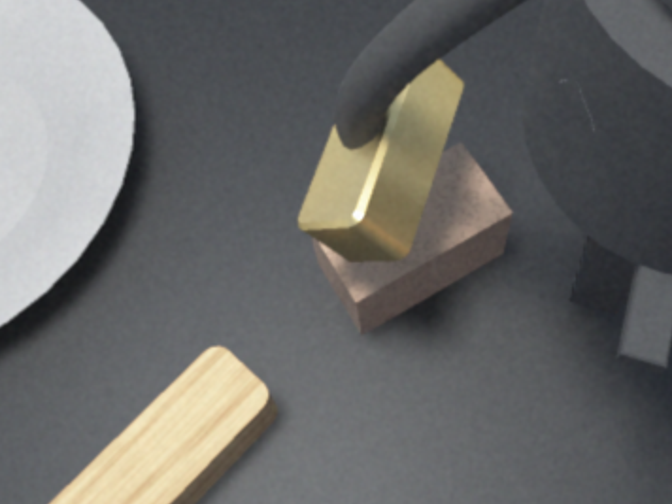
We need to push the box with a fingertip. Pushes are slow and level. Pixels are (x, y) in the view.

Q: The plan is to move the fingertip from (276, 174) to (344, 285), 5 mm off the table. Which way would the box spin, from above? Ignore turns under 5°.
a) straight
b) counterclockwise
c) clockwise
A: b
